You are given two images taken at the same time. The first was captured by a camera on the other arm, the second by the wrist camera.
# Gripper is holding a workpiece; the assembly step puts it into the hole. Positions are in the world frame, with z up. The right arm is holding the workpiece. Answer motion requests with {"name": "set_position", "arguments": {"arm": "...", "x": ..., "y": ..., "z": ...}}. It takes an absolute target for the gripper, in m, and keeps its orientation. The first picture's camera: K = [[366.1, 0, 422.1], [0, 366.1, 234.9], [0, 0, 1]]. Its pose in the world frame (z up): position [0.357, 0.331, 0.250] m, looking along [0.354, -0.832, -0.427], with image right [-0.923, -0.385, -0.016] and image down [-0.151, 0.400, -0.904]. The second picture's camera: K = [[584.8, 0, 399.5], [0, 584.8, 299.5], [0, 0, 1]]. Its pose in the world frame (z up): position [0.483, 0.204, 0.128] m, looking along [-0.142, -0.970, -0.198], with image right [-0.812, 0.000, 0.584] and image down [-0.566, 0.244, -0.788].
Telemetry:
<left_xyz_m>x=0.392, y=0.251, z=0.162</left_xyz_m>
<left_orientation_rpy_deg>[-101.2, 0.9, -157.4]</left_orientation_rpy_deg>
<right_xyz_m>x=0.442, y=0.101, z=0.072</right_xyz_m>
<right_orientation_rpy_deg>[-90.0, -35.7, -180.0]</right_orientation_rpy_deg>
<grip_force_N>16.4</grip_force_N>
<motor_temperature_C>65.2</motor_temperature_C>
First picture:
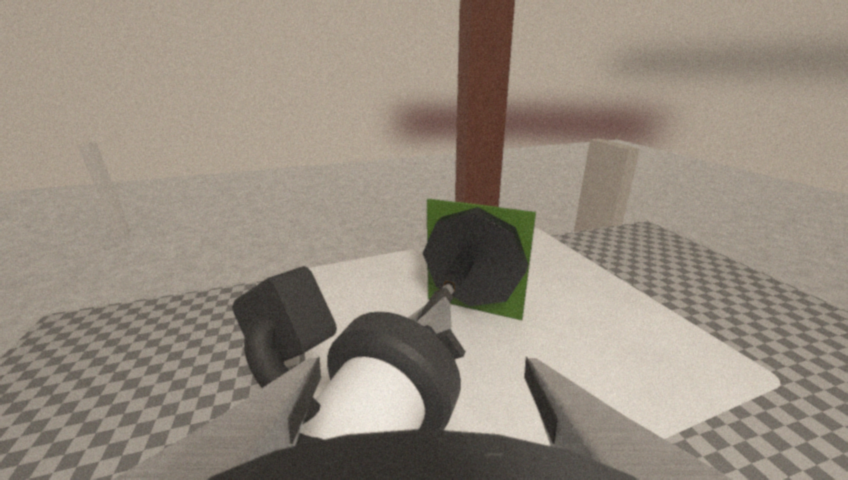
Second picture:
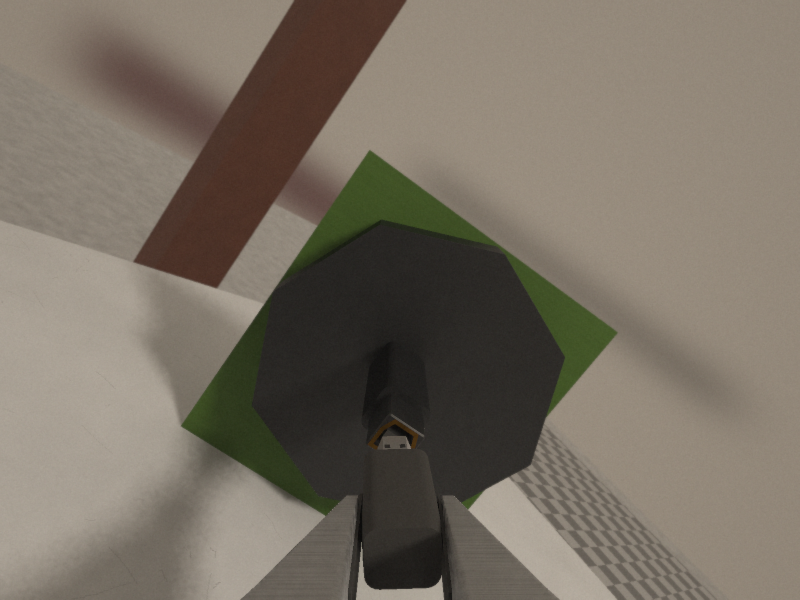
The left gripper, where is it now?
x=0.392, y=0.251, z=0.162

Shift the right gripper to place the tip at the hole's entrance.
{"name": "set_position", "arguments": {"arm": "right", "x": 0.442, "y": 0.098, "z": 0.073}}
